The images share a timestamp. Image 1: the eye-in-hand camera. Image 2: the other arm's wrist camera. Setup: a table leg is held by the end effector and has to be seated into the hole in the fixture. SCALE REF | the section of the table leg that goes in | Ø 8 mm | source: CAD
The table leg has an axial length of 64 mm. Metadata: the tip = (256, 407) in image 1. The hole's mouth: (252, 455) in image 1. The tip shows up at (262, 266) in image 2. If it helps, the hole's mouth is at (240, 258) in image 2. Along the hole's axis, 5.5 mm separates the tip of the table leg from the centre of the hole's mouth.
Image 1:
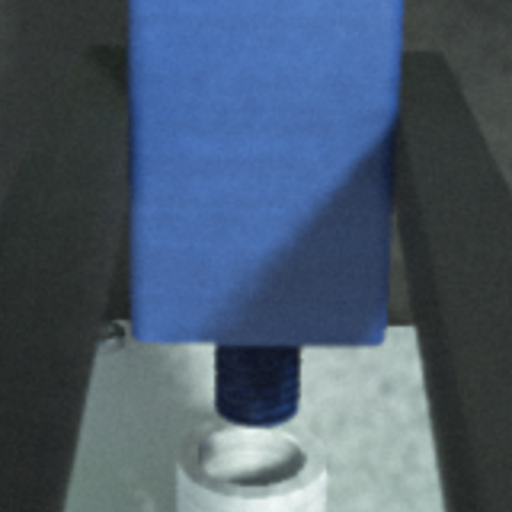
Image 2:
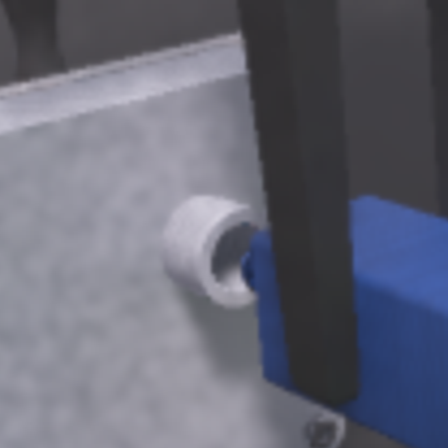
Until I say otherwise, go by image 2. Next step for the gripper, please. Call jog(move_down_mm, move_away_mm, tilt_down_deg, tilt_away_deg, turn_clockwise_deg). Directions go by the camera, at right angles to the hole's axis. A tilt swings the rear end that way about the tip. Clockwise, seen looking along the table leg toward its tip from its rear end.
jog(0.0, 0.4, 0, 0, 0)
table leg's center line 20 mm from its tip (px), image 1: (260, 211)
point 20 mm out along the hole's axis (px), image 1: (256, 267)
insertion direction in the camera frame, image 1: [-0.02, 0.97, 0.25]
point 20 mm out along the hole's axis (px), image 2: (329, 293)
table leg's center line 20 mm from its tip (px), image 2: (355, 302)
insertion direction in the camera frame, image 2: [-0.66, -0.25, 0.71]
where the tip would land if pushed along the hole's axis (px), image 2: (238, 257)
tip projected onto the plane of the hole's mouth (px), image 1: (255, 456)

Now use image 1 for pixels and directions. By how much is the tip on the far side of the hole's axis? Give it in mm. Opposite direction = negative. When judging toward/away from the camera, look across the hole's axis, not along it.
-0.2

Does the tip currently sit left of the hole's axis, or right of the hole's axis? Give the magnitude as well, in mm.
0.3 mm right
